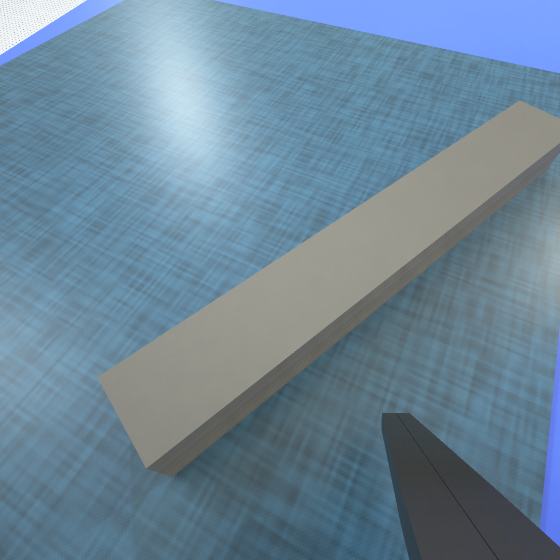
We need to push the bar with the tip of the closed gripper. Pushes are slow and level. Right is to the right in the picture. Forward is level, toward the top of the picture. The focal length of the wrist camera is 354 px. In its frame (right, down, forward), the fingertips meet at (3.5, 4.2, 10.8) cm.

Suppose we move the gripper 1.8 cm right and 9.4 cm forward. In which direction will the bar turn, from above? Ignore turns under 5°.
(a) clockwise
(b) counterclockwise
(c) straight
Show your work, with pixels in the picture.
The push goes from (394, 419) to (396, 200).
In the picture, it goes mostly up.
The center of mass is at (387, 243). Projected to the push's height, it's at (391, 233).
The push's line passes through the center of mass.
Pushing up, through the center of mass, slides it with almost no turn.
Answer: c

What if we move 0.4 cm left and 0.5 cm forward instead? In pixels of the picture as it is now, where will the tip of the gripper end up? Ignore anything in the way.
(377, 403)

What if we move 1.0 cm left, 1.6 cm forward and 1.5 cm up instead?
(362, 351)
